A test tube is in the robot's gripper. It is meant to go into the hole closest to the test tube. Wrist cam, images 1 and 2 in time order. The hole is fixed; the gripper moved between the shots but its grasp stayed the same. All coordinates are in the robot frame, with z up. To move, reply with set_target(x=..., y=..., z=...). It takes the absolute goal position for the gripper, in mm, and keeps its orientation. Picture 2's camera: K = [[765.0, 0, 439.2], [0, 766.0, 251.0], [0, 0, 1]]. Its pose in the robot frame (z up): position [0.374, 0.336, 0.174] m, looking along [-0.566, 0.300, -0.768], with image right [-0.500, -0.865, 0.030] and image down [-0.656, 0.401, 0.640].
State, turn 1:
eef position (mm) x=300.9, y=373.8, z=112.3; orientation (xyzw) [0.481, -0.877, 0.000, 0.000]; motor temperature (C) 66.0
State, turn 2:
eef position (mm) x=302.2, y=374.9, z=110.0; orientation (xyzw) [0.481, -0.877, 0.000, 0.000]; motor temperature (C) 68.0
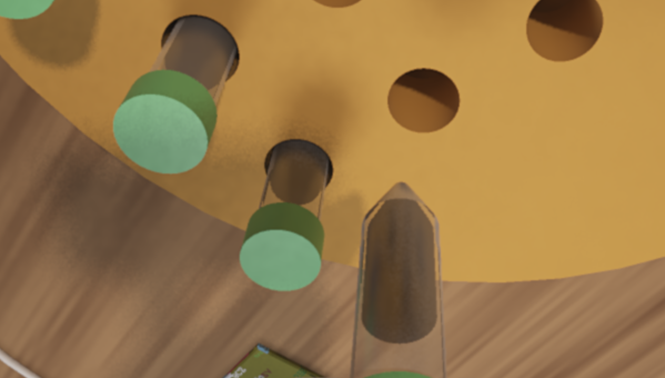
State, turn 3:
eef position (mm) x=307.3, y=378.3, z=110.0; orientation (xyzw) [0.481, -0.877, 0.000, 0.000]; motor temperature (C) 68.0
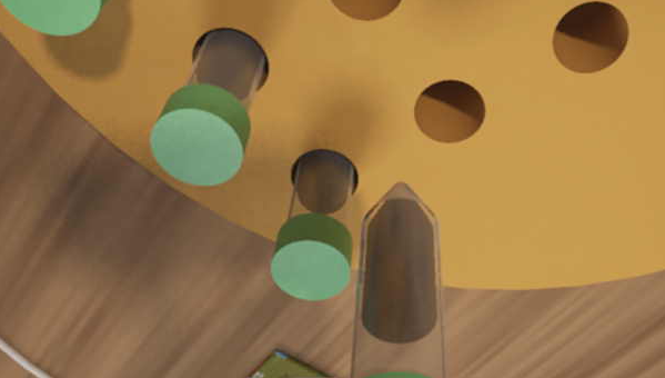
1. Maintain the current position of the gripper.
set_target(x=307.3, y=378.3, z=110.0)
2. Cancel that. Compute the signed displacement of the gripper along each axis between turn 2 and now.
x=5.1, y=3.4, z=0.0
